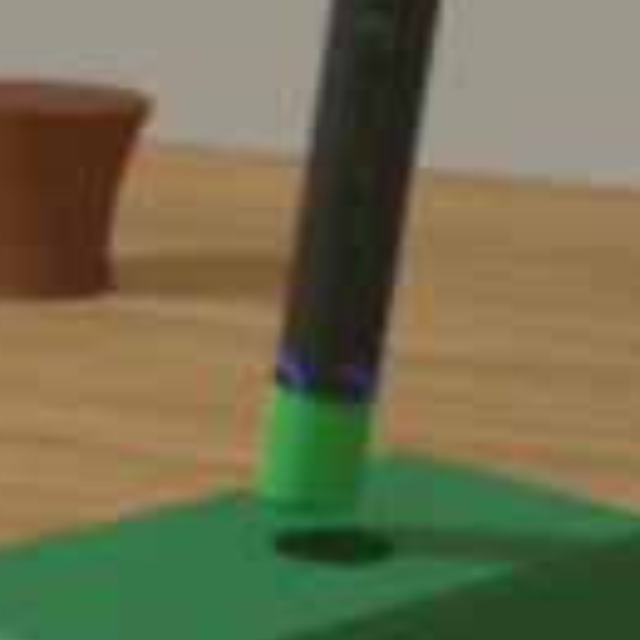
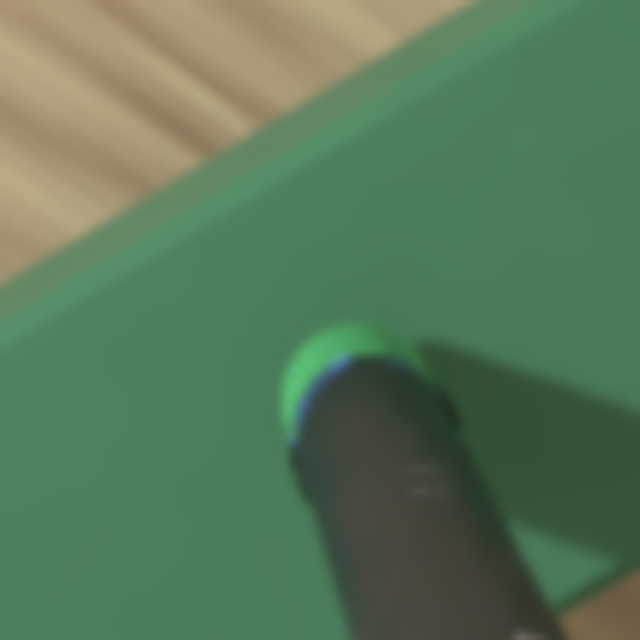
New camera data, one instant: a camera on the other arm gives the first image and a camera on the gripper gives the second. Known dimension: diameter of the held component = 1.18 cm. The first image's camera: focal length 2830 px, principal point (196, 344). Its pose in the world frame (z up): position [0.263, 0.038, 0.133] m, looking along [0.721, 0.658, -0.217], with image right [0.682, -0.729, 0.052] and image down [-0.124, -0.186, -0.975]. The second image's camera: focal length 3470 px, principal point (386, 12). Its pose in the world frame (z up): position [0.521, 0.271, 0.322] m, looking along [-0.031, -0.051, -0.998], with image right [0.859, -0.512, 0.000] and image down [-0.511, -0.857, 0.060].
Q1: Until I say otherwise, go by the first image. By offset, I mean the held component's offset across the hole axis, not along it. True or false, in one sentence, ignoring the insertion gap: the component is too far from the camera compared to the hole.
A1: True, it is too far from the camera.
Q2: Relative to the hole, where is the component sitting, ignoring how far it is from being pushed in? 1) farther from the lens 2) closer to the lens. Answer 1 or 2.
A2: 1
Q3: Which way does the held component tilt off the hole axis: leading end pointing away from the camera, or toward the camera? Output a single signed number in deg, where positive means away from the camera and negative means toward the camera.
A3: 0
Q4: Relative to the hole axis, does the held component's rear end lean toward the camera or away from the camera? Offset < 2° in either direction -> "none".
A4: none
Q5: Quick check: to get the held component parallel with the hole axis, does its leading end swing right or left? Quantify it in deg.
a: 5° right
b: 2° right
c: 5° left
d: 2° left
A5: a
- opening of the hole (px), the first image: (334, 546)
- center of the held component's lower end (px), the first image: (306, 501)
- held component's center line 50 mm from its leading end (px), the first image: (377, 56)
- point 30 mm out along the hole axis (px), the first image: (351, 278)
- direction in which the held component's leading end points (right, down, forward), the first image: [-0.14, 0.97, 0.21]
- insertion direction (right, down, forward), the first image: [-0.05, 0.97, 0.22]
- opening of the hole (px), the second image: (378, 451)
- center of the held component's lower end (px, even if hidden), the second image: (355, 396)
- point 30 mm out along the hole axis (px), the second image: (377, 529)
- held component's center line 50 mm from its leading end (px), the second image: (416, 546)
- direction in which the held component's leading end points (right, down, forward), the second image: [-0.09, -0.08, 0.99]
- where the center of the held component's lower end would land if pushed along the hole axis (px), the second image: (356, 388)
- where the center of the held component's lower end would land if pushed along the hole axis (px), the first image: (304, 533)
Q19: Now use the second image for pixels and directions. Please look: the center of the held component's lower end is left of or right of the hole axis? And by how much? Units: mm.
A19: left, 2 mm
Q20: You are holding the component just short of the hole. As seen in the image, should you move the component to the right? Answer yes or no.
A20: Yes
